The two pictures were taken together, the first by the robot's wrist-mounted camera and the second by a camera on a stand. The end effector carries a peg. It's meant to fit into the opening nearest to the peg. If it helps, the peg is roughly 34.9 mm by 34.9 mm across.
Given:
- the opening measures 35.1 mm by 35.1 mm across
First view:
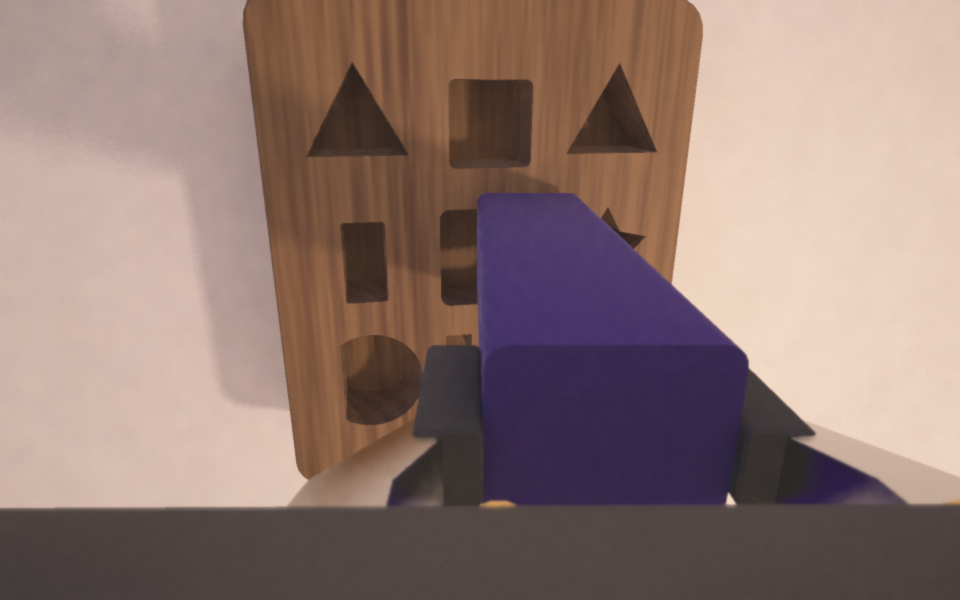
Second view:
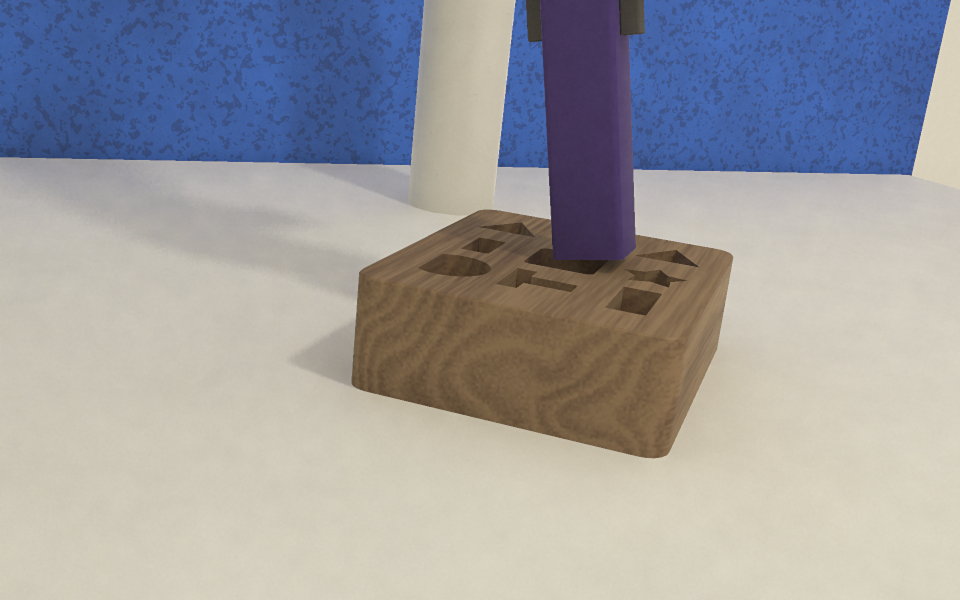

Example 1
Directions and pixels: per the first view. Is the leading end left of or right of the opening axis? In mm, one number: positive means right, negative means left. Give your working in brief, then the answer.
Leading end at [527, 243], opening at [489, 257]
Gap along the axis ≈ 4.9 mm
Pushed straight in, it lands at [523, 239]
Its miss has a component of 33.8 px right
Scale that way ≈ 2.73 px/mm
Offset = 33.8 / 2.73 = 12.4 mm
Final answer: +12.4
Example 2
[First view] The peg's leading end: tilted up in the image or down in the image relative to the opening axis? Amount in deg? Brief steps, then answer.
Leading end at [527, 243]
50 mm back along its center line: [543, 286]
If it were straight, that would be at [576, 289]
The difference has a component of 4.0 px up in the image
At about 3.52 px/mm, that's 4.0 / 3.52 = 1.1 mm
Its back end leans asin(1.1 / 50) = 1° that way, so its leading end points down in the image
Final answer: Down, 1°
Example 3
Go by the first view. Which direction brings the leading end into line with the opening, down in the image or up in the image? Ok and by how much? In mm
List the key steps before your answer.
Leading end at [527, 243], opening at [489, 257]
Gap along the axis ≈ 4.9 mm
Pushed straight in, it lands at [523, 239]
Its miss has a component of 15.9 px up in the image
Scale that way ≈ 2.72 px/mm
Offset = 15.9 / 2.72 = 5.8 mm
Final answer: Down, 5.8 mm
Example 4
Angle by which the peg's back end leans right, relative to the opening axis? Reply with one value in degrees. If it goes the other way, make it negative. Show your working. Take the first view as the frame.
Leading end at [527, 243]
50 mm back along its center line: [543, 286]
If it were straight, that would be at [576, 289]
The difference has a component of 32.6 px left
At about 3.56 px/mm, that's 32.6 / 3.56 = 9.2 mm
Its back end leans asin(9.2 / 50) = 11° that way, so its leading end points right
Final answer: -11
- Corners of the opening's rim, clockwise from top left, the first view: [439, 210], [538, 206], [534, 300], [441, 306]
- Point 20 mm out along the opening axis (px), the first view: [502, 274]
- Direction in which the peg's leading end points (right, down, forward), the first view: [-0.01, -0.32, 0.95]
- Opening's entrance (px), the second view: [566, 260]
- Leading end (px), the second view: [595, 253]
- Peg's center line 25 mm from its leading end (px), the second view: [592, 202]
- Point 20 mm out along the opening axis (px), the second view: [571, 221]
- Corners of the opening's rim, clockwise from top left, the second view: [522, 262], [542, 247], [609, 259], [592, 275]
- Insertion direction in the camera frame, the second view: [-0.10, 0.95, 0.29]
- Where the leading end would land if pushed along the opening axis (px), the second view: [593, 262]
